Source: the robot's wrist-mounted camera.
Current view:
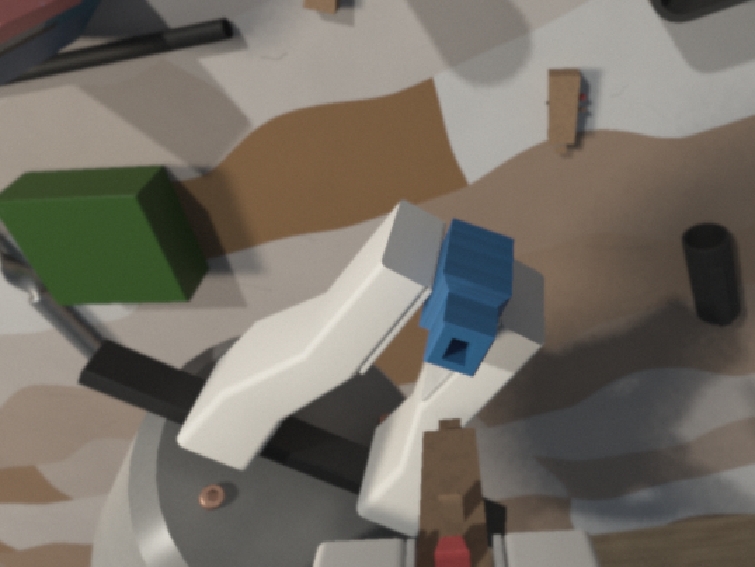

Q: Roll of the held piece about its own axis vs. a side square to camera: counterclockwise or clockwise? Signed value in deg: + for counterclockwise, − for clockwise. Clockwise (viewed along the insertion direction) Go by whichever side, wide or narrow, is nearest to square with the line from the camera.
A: +2
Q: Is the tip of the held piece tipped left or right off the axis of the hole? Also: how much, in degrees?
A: 7° left
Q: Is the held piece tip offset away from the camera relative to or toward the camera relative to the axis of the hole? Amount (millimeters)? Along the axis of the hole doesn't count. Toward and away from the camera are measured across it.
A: 3.9 mm away
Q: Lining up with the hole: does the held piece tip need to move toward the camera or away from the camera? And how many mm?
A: 3.9 mm toward
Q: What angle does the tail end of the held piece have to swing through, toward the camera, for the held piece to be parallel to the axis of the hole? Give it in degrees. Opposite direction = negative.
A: -14
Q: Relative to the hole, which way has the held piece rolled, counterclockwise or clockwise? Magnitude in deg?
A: 23° counterclockwise
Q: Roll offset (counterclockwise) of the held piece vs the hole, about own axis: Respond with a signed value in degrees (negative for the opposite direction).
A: +23
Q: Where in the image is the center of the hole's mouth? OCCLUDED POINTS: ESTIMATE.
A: (458, 352)
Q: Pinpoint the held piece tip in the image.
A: (450, 430)
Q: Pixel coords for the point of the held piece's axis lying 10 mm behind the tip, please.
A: (452, 492)
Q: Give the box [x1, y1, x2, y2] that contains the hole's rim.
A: [441, 337, 476, 366]
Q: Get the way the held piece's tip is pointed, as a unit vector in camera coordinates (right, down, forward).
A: [-0.03, -0.39, 0.92]
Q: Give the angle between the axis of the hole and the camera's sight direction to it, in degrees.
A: 49
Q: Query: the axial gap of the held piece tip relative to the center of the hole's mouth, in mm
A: 10.1
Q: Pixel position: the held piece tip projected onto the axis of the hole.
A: (450, 412)
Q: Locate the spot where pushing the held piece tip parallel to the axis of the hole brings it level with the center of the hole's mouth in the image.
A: (458, 370)
